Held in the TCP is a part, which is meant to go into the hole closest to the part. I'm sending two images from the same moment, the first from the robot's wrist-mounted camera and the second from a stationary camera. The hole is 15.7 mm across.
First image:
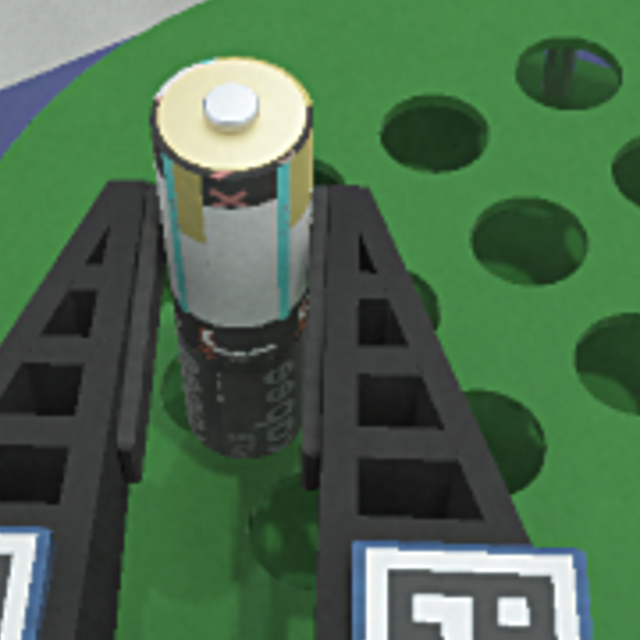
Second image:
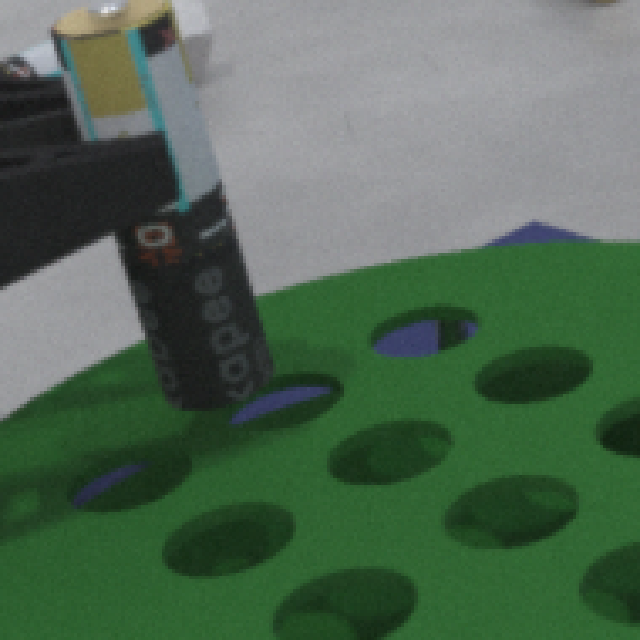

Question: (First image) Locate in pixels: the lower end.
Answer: x=246, y=408
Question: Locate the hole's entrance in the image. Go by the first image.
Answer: x=222, y=386
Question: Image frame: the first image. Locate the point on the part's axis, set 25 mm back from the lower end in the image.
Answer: x=240, y=283
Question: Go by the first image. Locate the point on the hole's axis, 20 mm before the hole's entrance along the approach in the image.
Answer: x=209, y=288
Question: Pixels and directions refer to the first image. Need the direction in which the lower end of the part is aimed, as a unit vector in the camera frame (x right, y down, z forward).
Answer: [0.03, 0.52, 0.85]
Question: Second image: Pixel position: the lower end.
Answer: x=220, y=383
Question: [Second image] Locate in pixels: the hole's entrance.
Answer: x=284, y=400
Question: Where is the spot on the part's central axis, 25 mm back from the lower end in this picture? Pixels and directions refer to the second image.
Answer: x=167, y=207
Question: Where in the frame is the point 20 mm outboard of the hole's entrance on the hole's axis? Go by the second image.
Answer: x=251, y=262
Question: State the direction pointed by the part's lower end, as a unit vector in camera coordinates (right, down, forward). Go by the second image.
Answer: [0.18, 0.89, 0.43]
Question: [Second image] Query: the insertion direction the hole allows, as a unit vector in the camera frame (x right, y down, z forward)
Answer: [0.15, 0.91, 0.40]
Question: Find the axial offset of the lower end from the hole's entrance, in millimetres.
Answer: 6 mm
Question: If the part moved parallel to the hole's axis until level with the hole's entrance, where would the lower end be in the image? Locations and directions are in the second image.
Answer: x=230, y=426
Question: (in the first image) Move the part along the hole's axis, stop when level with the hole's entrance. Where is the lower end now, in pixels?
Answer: x=249, y=435
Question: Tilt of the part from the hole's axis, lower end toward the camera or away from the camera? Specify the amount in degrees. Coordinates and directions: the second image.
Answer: Away, 2°
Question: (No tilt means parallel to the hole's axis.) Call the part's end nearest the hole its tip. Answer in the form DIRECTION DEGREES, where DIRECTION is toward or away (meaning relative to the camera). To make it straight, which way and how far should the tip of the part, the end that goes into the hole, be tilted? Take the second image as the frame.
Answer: toward 2
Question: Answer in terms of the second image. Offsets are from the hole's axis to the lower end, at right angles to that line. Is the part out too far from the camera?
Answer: No
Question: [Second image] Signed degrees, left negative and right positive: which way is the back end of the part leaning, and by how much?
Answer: -2°
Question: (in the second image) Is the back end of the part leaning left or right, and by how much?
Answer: Left, 2°
